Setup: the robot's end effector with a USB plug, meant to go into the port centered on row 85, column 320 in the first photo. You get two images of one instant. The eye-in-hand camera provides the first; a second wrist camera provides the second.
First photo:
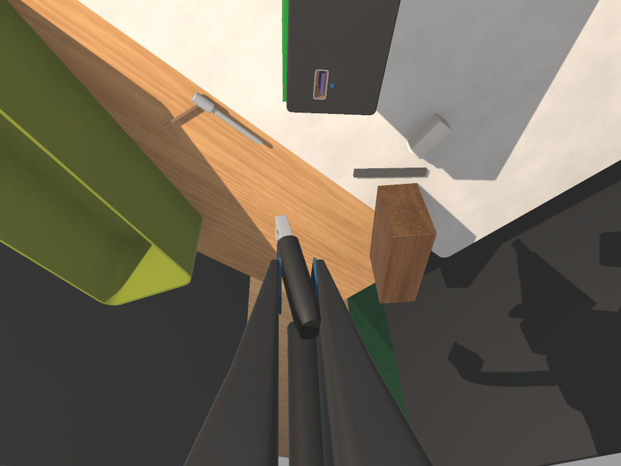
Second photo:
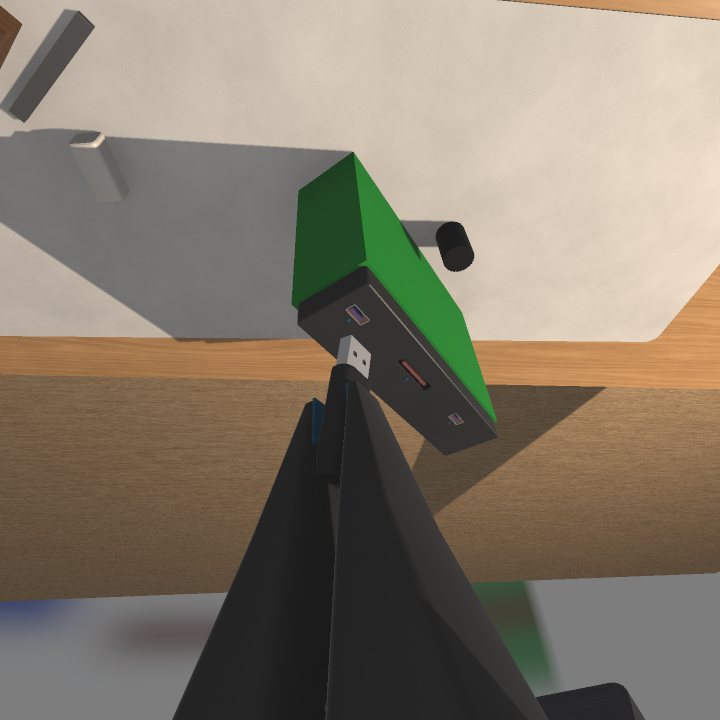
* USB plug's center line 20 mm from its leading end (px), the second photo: (348, 397)
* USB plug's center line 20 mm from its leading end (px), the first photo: (291, 264)
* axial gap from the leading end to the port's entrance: 55 mm
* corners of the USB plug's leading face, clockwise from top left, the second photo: (340, 337), (351, 334), (371, 354), (360, 357)
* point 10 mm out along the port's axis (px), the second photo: (359, 329)
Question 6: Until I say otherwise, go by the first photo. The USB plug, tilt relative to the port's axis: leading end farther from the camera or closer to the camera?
closer
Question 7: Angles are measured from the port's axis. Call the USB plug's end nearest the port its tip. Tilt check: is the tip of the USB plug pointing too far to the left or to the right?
left
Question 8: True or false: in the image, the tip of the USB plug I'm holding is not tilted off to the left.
False
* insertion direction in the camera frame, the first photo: [-0.06, -0.74, 0.67]
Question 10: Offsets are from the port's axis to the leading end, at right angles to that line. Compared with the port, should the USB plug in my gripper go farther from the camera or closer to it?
It should go closer to the camera.
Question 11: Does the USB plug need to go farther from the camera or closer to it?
Closer to the camera, by 30 mm.
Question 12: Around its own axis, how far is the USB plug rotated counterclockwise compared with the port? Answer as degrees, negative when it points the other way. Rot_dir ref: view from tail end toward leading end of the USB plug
0
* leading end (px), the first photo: (280, 225)
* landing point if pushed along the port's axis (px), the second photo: (348, 250)
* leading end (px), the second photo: (356, 346)
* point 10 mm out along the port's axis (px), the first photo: (322, 96)
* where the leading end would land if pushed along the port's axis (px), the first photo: (280, 146)
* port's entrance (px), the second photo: (357, 315)
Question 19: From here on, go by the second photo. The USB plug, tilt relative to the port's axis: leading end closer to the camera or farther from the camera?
closer
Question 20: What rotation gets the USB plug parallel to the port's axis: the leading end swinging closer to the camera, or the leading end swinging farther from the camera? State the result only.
farther
